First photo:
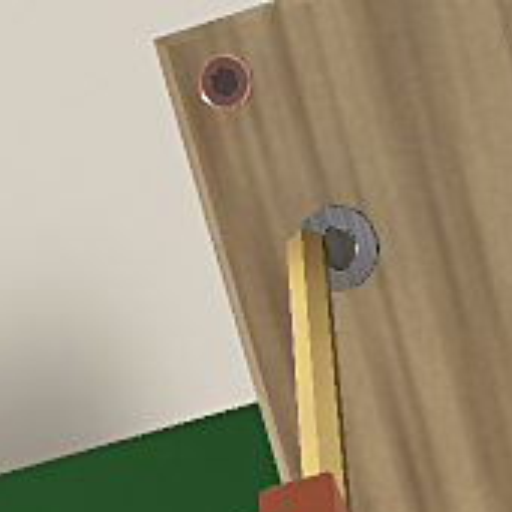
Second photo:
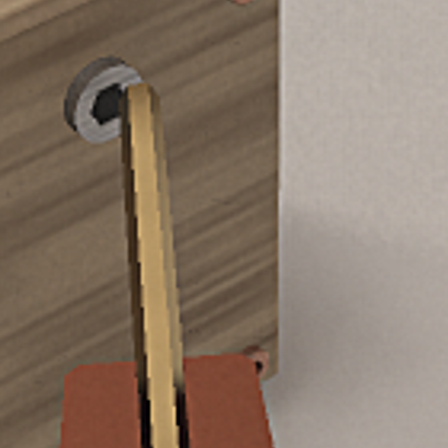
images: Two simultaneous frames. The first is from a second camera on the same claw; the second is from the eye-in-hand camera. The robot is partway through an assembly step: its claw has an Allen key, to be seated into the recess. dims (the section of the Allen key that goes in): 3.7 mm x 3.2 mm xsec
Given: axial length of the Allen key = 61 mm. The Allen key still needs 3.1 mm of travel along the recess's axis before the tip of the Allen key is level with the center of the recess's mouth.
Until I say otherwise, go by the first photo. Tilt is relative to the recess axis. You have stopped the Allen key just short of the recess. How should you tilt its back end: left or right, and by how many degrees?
Left, 7.9°

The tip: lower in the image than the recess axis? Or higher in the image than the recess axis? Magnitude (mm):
Higher, 0.5 mm

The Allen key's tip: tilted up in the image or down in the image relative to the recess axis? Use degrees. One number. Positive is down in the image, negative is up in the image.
-32.3

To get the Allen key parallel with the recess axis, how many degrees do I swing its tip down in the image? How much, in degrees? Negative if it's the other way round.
32.3

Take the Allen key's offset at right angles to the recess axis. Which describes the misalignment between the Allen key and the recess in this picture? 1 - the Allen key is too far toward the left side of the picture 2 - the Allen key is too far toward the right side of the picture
1

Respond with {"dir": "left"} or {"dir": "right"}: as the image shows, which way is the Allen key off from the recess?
{"dir": "left"}
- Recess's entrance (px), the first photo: (335, 249)
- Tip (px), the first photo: (307, 244)
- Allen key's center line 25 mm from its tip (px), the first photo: (321, 428)
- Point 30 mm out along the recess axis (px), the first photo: (297, 266)
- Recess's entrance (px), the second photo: (109, 104)
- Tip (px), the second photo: (139, 97)
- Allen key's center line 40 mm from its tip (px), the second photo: (162, 412)
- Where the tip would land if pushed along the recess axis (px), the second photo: (118, 81)
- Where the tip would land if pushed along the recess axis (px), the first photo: (310, 242)

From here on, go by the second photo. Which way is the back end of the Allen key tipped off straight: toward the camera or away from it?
The back end is tipped toward the camera.

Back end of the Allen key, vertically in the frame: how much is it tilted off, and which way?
25.4°, down

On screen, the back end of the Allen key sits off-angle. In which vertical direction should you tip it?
Up
